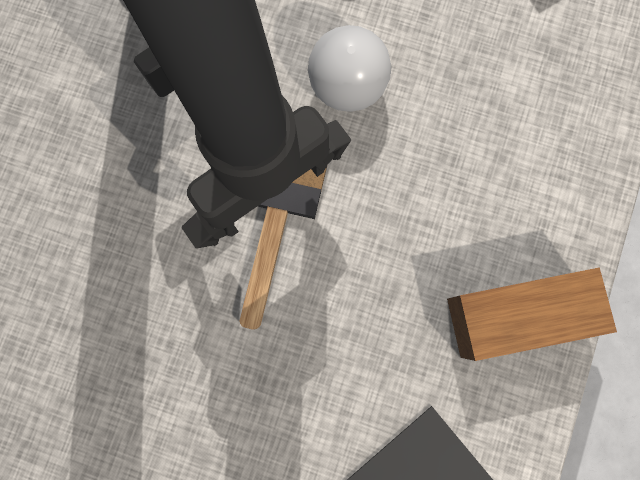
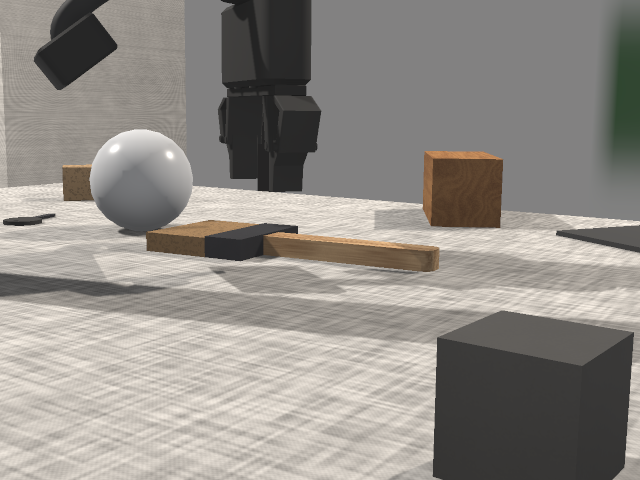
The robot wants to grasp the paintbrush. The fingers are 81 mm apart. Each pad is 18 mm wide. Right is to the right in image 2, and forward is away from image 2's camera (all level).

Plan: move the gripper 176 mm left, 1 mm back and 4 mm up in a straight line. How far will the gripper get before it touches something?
All the way
